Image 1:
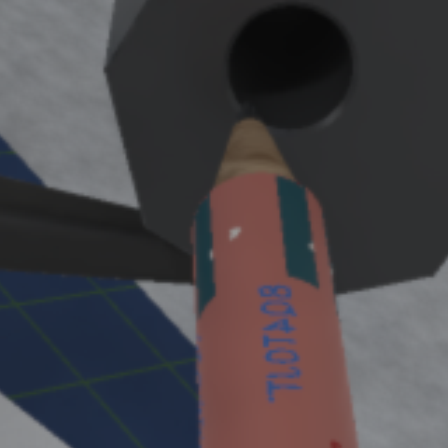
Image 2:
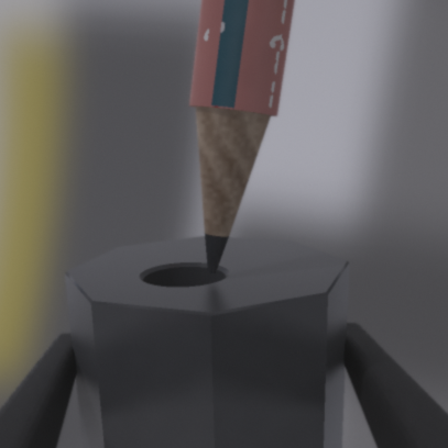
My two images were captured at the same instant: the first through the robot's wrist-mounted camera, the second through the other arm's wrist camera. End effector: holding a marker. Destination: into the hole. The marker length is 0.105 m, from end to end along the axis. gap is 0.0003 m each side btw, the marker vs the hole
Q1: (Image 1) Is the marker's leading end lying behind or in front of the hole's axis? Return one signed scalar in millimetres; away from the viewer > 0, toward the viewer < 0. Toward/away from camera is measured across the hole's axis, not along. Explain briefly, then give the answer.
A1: Image 1: leading end at (246, 107), hole at (290, 70)
Image 2: leading end at (211, 272), hole at (184, 273)
Let g be the gap along the axis, d the offset away from image 1's camera, and s the offset to the right in image 1
s ≈ -5.5 mm
In image 1 it looks 3.2 mm out along the axis: 0.31 g + 0.95 d + 0.04 s = 3.2
In image 2 it looks 0.1 mm out along the axis: 0.96 g + 0.08 d + 0.26 s = 0.1
Solving: g = 1.3 mm, d = 3.2 mm
Answer: +3.2
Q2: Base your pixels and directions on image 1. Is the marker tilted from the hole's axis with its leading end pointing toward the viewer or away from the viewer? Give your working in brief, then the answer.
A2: If it were straight, the marker would be seen about 19° from end-on
It's seen about 29° from end-on
Its tail end leans 29 - 19 = 10° away from the viewer, so its leading end points toward the viewer
Answer: toward
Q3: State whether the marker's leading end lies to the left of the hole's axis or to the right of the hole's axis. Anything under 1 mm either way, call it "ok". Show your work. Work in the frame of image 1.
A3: Leading end at (246, 107), hole at (290, 70)
Gap along the axis ≈ 1.3 mm
Pushed straight in, it lands at (246, 103)
Its miss has a component of 47.5 px to the left
Scale that way ≈ 8.63 px/mm
Offset = 47.5 / 8.63 = 5.5 mm
Answer: left
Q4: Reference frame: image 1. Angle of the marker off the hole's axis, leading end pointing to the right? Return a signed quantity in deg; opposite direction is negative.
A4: 0
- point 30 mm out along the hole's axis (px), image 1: (304, 166)
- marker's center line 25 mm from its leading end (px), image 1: (258, 225)
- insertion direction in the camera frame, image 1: [-0.03, -0.56, 0.83]
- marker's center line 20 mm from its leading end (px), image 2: (228, 150)
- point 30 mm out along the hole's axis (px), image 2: (176, 93)
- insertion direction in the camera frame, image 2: [0.04, 0.95, 0.31]
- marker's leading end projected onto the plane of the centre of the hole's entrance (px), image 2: (212, 279)
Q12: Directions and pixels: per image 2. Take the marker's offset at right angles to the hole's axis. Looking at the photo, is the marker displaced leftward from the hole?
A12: No
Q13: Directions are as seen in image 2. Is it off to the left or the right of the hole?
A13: right
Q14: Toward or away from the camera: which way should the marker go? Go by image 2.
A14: Away from the camera
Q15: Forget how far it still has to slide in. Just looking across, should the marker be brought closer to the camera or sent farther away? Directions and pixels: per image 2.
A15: farther away
